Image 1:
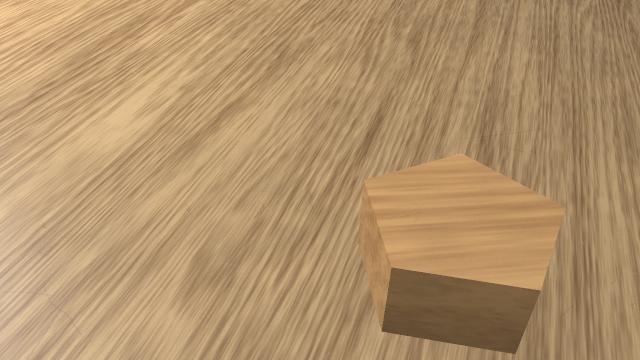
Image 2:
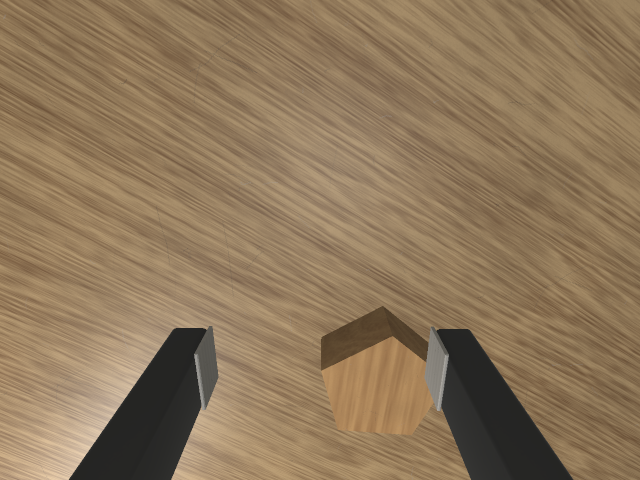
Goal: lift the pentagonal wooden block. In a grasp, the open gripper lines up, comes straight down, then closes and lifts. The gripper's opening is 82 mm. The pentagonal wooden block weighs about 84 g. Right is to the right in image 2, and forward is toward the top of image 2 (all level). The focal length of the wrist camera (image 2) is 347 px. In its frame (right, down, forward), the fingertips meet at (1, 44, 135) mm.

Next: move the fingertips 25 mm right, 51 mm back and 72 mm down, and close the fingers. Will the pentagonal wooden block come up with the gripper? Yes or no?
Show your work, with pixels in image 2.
Open fingertips: (295, 347) and (425, 347)
Their height above the table: 23 mm
Way in: a finger hits the pentagonal wooden block at (431, 366).
Answer: No
